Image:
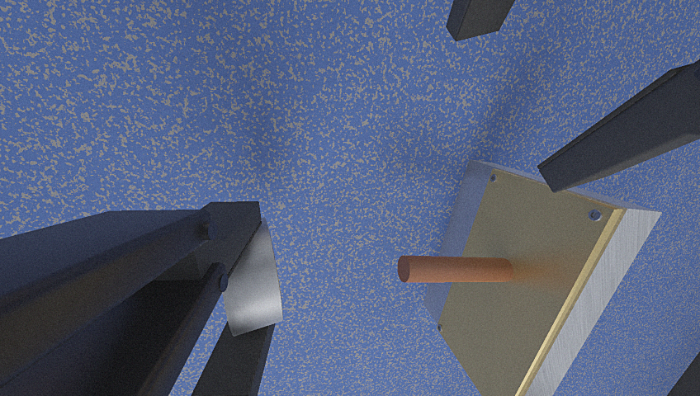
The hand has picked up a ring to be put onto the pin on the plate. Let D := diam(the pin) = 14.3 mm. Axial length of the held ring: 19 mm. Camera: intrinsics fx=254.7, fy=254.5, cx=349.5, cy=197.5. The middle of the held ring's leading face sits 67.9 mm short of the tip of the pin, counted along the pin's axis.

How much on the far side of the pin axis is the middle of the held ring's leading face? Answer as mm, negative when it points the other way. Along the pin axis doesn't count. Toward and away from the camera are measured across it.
-1.5
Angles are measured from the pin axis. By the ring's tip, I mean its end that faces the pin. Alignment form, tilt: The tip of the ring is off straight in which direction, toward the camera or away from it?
The tip is off straight by 3° away from the camera.
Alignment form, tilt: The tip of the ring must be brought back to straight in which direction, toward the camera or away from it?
The tip must be brought back 3° toward the camera.
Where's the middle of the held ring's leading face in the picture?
(273, 267)
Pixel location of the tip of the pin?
(403, 268)
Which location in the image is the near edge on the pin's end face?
(409, 268)
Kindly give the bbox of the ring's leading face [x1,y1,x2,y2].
[264, 217, 283, 320]
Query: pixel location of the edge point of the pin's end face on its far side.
(397, 268)
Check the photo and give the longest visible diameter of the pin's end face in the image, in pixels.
27
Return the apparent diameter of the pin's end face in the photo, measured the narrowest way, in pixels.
13
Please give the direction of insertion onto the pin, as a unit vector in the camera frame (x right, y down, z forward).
[0.96, 0.08, 0.27]
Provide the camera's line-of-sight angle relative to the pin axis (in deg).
62
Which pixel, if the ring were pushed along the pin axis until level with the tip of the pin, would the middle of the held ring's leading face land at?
(404, 268)
